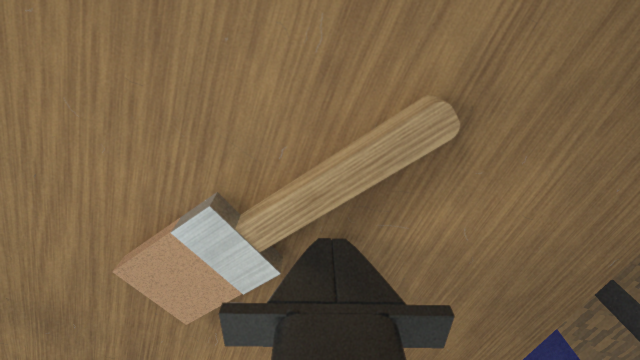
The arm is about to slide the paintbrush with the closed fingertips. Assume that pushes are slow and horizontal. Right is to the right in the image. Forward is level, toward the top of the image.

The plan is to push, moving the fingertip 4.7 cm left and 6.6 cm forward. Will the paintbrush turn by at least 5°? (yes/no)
yes

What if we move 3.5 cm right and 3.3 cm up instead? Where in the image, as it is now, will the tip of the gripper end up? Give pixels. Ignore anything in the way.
(414, 297)
